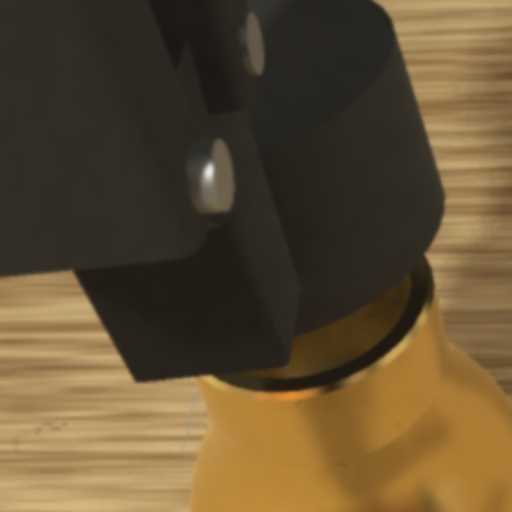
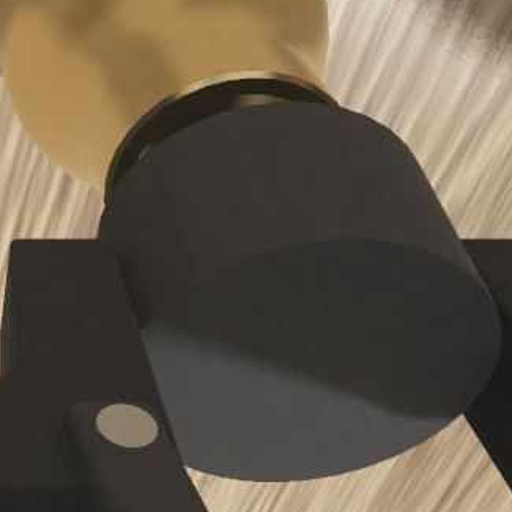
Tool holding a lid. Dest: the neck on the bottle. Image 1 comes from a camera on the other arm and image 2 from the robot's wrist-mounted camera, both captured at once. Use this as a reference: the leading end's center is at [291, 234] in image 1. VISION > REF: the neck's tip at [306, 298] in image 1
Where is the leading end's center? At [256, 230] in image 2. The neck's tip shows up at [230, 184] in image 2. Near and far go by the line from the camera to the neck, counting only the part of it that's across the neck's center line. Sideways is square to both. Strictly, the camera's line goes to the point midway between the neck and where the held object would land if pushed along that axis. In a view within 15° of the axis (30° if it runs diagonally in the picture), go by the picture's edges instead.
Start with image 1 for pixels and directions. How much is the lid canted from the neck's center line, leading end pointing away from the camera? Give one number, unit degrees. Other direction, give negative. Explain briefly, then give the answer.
If it were straight, the lid would be seen about 51° from end-on
It's seen about 55° from end-on
Its rear end leans 55 - 51 = 4° further from the camera, so its leading end points nearer to the camera
Final answer: -4
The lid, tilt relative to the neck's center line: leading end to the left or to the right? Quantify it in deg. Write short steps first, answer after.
Leading end at [291, 234]
10 mm back along its center line: [259, 157]
If it were straight, that would be at [268, 158]
The difference has a component of 8.2 px to the left
At about 10.41 px/mm, that's 8.2 / 10.41 = 0.8 mm
Its rear end leans asin(0.8 / 10) = 5° that way, so its leading end points to the right
Final answer: Right, 5°
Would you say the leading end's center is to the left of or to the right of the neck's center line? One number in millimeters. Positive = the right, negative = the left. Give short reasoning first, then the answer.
Leading end at [291, 234], neck at [306, 298]
Gap along the axis ≈ 9.4 mm
Pushed straight on, it lands at [310, 297]
Its miss has a component of 3.4 px to the right
Scale that way ≈ 9.46 px/mm
Offset = 3.4 / 9.46 = 0.4 mm
Final answer: 0.4
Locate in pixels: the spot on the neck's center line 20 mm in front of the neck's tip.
[262, 154]
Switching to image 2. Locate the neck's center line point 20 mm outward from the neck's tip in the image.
[287, 296]
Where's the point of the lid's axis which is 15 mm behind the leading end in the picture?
[291, 334]
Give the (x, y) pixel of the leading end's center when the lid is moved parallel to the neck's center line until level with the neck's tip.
[231, 181]
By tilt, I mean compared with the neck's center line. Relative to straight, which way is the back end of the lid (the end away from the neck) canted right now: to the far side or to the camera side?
Far side
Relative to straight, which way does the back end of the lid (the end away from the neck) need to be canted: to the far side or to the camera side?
Camera side
